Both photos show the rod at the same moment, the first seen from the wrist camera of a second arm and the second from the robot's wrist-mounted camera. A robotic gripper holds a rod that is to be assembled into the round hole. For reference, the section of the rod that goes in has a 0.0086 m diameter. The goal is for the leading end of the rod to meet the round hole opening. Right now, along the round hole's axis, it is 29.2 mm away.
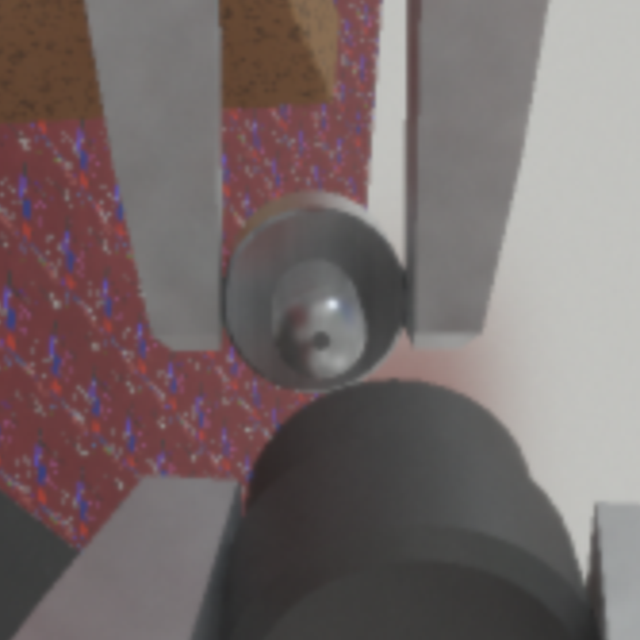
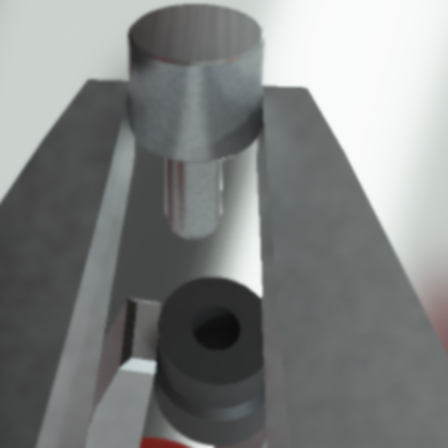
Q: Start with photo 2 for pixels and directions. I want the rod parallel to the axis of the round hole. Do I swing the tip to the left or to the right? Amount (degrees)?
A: 0.4° right

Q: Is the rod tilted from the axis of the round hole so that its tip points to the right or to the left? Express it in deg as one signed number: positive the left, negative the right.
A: 0.4

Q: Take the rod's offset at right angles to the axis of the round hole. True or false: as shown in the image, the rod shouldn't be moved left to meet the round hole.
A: True

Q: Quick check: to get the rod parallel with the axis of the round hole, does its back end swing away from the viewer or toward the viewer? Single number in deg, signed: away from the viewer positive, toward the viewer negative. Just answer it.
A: -14.2

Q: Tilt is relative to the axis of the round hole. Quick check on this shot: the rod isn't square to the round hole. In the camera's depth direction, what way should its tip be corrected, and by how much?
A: Away from the camera, 14.2°
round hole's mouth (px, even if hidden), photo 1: [388, 508]
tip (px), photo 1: [321, 340]
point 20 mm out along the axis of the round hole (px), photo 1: [373, 387]
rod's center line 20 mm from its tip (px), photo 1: [314, 302]
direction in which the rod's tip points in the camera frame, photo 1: [0.00, 0.27, -0.96]
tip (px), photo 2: [193, 232]
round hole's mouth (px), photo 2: [216, 327]
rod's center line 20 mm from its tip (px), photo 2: [194, 128]
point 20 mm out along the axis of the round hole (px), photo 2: [218, 266]
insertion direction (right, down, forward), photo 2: [0.07, 0.74, 0.67]
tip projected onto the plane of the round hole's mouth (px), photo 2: [193, 326]
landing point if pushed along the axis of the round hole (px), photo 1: [333, 508]
